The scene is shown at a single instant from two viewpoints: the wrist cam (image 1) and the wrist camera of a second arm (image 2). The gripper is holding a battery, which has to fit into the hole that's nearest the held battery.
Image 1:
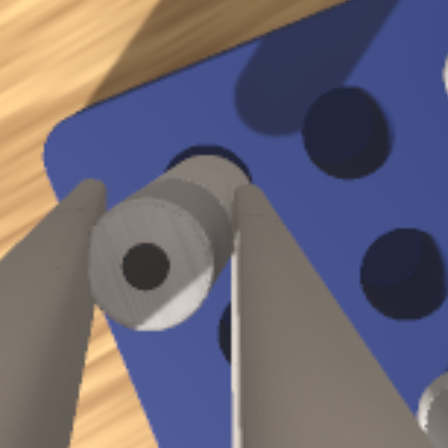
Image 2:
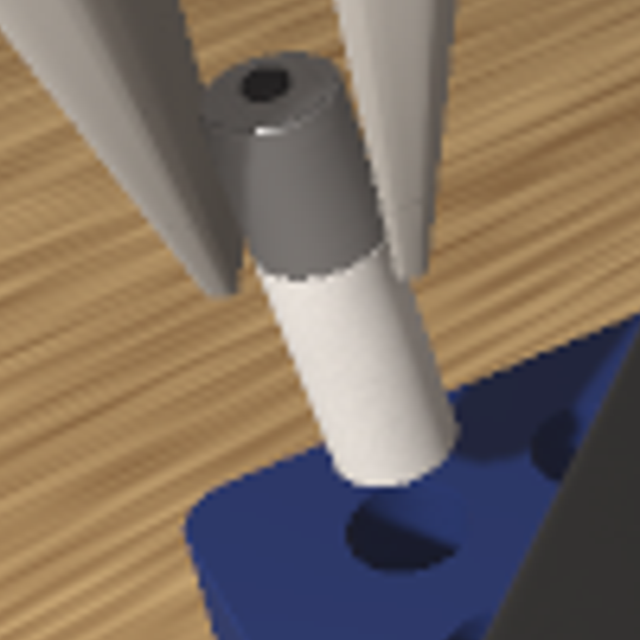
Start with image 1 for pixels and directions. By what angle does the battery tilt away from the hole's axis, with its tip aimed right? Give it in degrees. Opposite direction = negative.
7
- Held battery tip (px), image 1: (207, 203)
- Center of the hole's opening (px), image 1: (206, 191)
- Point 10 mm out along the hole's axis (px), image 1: (206, 199)
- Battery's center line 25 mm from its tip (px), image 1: (181, 229)
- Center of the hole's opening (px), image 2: (409, 525)
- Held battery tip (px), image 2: (396, 443)
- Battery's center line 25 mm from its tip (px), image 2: (337, 281)
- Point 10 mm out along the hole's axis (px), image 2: (399, 467)
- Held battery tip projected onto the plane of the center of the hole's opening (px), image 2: (410, 525)
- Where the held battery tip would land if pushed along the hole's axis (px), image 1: (207, 191)
